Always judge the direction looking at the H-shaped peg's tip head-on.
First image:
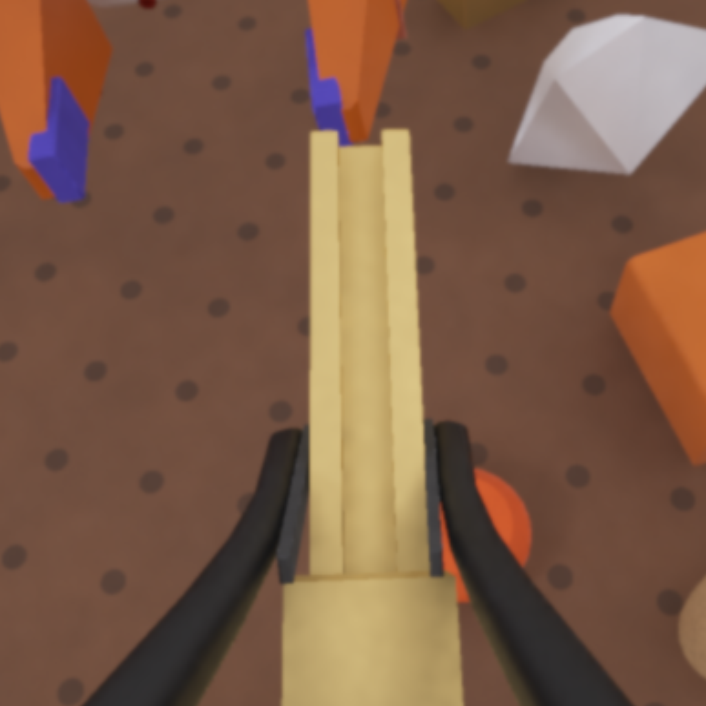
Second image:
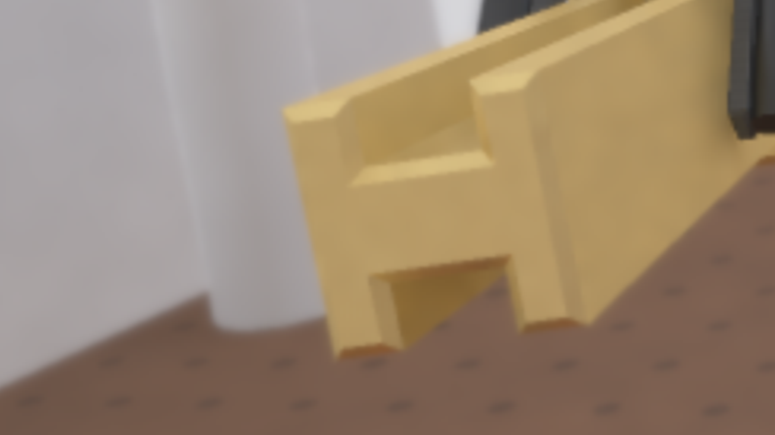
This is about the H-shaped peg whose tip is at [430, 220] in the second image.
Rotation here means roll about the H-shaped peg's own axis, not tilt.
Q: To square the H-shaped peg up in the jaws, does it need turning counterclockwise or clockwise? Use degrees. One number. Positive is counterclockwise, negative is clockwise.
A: -3
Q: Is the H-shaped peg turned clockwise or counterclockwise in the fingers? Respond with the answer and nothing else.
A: counterclockwise
